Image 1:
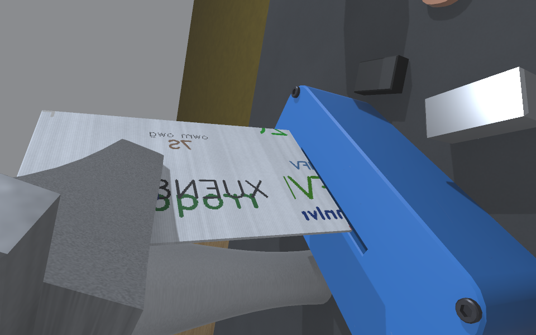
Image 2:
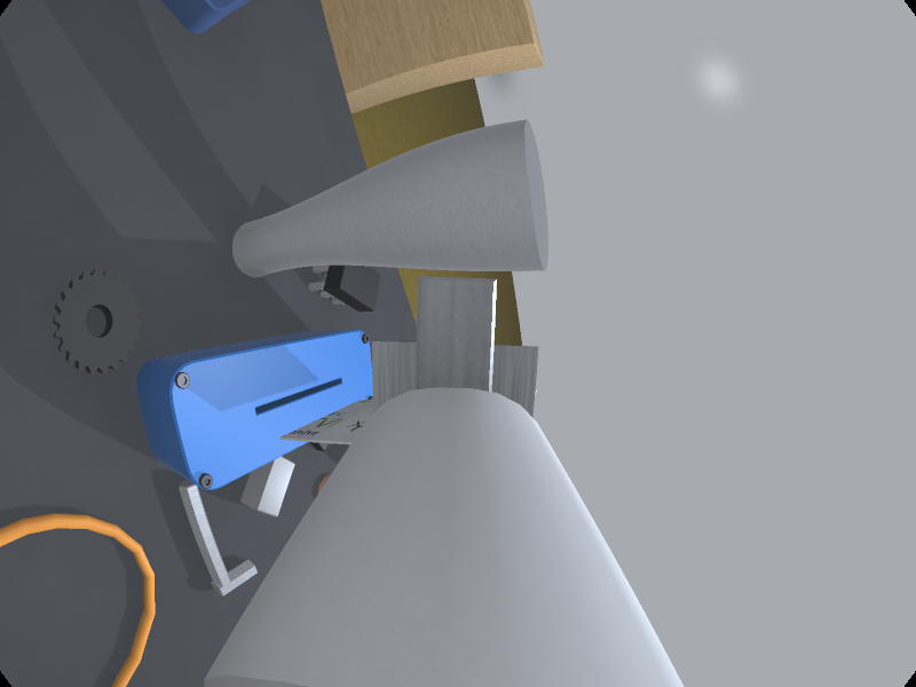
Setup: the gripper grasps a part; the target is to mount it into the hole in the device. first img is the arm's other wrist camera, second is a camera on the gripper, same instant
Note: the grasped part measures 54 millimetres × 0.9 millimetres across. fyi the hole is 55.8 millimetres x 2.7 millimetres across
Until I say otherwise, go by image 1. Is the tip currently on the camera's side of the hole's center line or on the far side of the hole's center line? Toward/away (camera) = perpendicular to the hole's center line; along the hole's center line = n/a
camera's side
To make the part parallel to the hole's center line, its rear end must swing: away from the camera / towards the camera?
towards
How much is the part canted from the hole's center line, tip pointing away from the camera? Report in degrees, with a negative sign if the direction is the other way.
-4
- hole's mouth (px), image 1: (327, 193)
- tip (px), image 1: (315, 172)
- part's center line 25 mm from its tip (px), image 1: (250, 171)
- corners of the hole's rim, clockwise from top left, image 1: (301, 148), (366, 249), (362, 254), (299, 153)
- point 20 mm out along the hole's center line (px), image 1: (283, 189)
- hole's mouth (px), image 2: (303, 394)
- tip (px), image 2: (324, 417)
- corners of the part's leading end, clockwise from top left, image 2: (282, 436), (357, 400), (358, 402), (282, 438)
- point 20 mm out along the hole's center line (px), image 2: (337, 397)
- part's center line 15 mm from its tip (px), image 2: (350, 417)
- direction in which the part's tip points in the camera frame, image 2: [-0.93, 0.11, 0.35]
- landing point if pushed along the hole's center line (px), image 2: (306, 414)
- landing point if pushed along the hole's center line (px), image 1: (339, 175)
